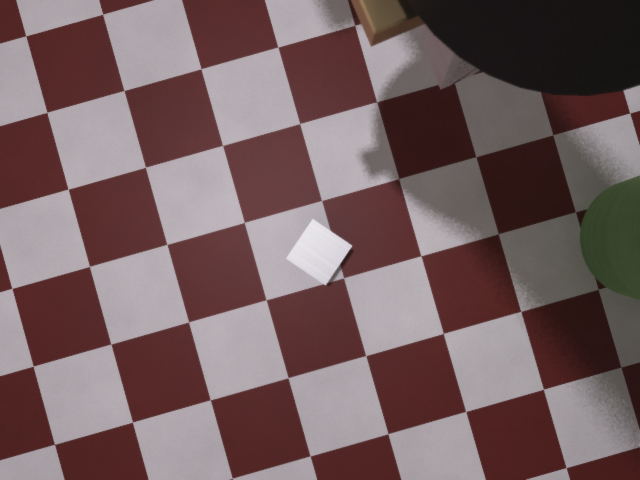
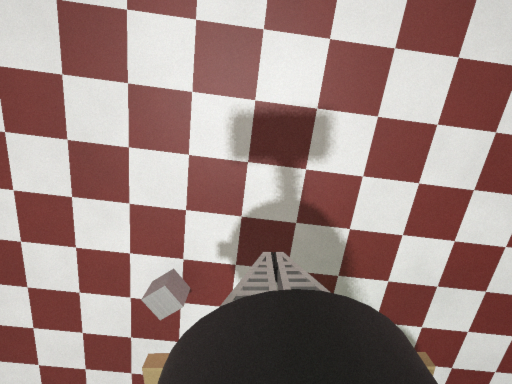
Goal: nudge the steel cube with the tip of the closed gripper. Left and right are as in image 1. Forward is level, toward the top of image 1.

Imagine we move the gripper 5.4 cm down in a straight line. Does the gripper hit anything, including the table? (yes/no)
yes
